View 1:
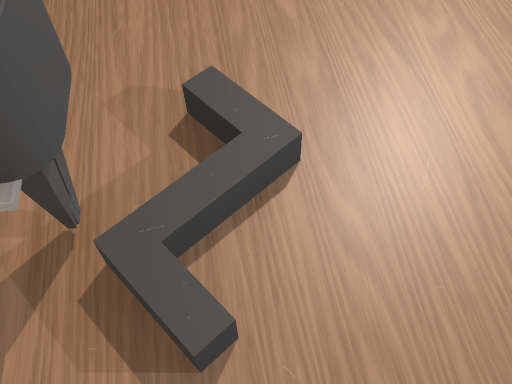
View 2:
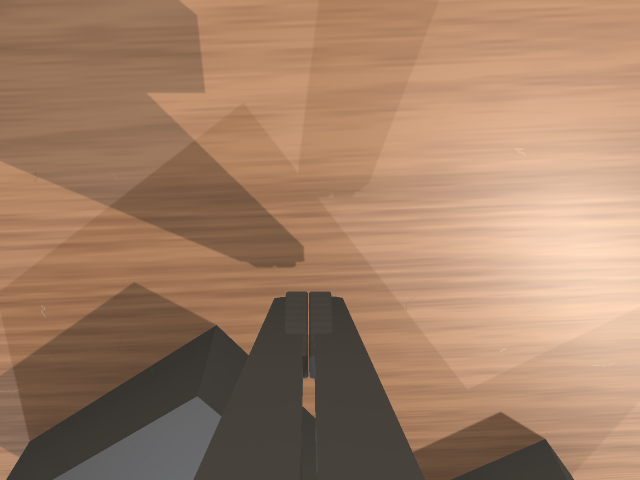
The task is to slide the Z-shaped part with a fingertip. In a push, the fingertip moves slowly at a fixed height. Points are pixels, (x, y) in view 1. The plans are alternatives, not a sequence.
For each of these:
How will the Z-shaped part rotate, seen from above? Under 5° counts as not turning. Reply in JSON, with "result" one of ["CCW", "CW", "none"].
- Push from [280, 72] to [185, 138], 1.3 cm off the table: {"result": "CCW"}
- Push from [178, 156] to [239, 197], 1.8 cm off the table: {"result": "CW"}
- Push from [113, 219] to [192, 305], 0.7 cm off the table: {"result": "CCW"}
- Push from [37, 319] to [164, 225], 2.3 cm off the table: {"result": "none"}
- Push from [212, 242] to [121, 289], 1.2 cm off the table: {"result": "CW"}
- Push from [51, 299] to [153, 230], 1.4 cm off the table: {"result": "none"}
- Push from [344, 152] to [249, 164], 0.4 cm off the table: {"result": "CCW"}
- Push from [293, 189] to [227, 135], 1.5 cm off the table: {"result": "CCW"}
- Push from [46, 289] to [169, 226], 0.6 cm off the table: {"result": "none"}
